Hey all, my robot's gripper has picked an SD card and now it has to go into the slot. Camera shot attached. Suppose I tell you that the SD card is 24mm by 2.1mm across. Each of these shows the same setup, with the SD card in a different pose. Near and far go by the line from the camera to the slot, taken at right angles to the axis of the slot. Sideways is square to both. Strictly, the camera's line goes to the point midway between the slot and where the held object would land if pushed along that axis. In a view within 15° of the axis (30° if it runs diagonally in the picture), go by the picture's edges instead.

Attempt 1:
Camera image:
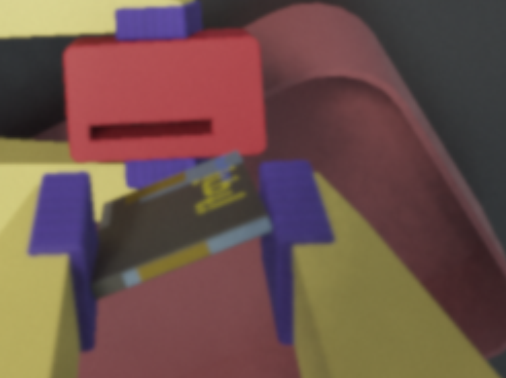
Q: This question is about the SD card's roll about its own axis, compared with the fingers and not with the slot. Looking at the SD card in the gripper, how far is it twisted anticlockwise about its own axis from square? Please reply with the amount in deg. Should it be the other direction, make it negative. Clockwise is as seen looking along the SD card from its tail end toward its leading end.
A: 18
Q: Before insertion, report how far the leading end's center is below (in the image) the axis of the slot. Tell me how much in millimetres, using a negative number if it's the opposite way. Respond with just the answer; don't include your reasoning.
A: 2
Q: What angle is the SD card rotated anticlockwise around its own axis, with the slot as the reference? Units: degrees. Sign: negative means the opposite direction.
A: 18
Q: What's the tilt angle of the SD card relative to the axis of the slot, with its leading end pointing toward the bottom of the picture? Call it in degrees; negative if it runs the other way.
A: 0
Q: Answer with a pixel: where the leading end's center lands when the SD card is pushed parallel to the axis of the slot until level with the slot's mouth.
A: (170, 139)

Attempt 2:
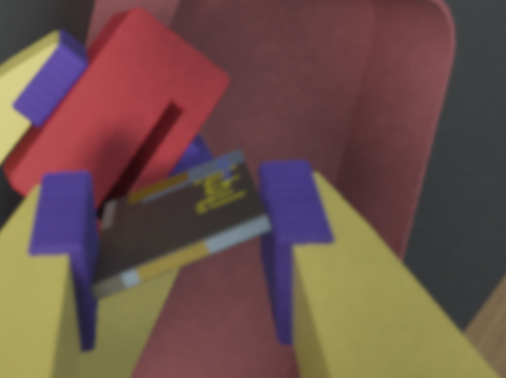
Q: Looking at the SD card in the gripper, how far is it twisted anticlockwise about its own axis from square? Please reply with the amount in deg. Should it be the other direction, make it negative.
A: 20
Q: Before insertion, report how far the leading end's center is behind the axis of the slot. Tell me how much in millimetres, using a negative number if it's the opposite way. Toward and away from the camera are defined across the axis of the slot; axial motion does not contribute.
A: 3
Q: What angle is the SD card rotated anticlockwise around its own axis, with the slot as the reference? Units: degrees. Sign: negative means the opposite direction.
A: -29
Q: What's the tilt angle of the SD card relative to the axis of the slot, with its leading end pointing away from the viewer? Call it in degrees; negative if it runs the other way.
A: 11
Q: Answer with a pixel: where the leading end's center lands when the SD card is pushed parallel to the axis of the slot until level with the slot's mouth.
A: (151, 169)

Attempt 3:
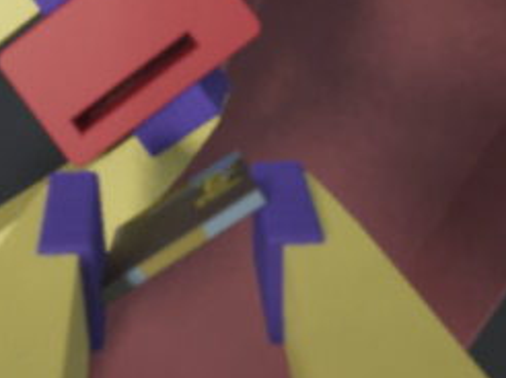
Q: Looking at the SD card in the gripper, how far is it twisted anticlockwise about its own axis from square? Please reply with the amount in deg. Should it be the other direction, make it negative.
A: 29
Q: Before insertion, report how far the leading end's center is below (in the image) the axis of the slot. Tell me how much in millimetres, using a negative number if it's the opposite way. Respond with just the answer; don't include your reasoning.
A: 18
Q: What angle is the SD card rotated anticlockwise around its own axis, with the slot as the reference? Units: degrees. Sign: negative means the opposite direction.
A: -4
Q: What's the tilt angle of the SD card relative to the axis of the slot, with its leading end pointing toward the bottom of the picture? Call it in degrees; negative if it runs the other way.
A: 6
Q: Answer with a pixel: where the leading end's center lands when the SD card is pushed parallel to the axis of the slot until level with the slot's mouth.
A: (179, 189)
